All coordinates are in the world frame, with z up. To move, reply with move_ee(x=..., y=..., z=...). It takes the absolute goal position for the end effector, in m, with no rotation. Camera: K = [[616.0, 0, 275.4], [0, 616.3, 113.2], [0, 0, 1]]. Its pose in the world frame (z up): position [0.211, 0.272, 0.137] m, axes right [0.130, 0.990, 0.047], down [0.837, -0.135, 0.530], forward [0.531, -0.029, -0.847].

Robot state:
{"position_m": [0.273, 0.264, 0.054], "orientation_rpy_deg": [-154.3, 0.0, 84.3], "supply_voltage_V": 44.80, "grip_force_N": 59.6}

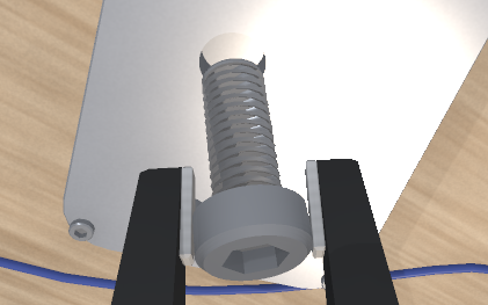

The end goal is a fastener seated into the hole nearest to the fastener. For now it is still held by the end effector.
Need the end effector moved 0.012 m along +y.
move_ee(x=0.273, y=0.276, z=0.054)

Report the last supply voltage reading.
44.80 V

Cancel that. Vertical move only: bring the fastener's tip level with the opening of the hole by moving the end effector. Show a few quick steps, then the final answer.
Now at [0.273, 0.264, 0.054]
Move by [0.000, 0.000, -0.005]
x: 0.273 + 0.000 = 0.273
y: 0.264 + 0.000 = 0.264
z: 0.054 - 0.005 = 0.049
=> move_ee(x=0.273, y=0.264, z=0.049)
